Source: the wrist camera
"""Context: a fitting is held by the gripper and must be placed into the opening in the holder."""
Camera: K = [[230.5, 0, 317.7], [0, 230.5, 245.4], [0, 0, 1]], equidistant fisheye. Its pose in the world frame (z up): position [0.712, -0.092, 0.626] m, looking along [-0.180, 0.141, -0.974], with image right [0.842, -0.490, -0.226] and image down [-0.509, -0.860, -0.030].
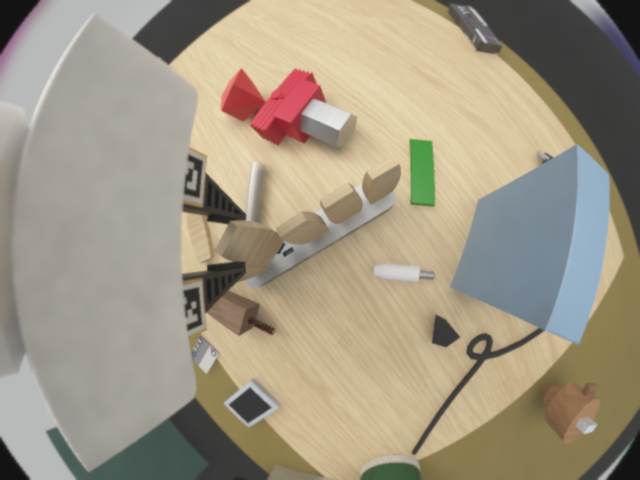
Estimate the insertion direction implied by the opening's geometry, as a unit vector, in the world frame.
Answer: [0.00, 0.00, -1.00]

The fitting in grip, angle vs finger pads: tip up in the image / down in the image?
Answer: down

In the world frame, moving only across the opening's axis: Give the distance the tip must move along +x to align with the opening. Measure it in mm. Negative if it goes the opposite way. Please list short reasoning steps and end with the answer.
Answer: Move down in the image ≈ 2.2 mm, along [-0.53, -0.85, 0.00]
Move farther from the camera ≈ -0.9 mm, along [-0.85, 0.53, 0.00]
x: 2.2 × -0.53 + -0.9 × -0.85 = -0.4 mm
Answer: -0.4

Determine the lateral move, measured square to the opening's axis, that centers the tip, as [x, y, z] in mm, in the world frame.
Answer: [-0.4, -2.4, 0.0]

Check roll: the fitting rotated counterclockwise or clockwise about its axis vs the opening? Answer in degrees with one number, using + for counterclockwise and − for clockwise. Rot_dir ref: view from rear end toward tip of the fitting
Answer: 28

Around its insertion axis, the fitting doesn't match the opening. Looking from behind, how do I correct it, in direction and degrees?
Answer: Clockwise by 28°

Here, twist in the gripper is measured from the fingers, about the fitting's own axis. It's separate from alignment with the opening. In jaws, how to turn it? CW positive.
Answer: -32°

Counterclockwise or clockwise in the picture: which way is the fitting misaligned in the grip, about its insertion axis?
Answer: clockwise

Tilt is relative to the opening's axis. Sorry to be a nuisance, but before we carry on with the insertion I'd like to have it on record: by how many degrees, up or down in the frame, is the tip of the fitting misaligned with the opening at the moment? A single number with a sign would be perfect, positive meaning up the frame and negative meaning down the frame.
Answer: -2°

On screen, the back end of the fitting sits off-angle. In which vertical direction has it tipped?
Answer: Up

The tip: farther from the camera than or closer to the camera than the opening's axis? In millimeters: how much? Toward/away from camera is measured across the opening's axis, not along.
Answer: farther, 0.9 mm

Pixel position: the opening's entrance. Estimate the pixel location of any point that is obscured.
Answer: [288, 252]

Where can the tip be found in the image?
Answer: [281, 248]

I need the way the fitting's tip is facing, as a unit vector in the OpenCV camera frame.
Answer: [0.23, 0.07, 0.97]

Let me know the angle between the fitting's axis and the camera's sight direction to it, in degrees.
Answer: 23°

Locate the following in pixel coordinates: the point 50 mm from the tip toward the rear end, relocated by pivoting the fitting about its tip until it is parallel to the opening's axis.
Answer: [235, 245]

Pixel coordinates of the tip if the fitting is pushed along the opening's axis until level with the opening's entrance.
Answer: [286, 248]
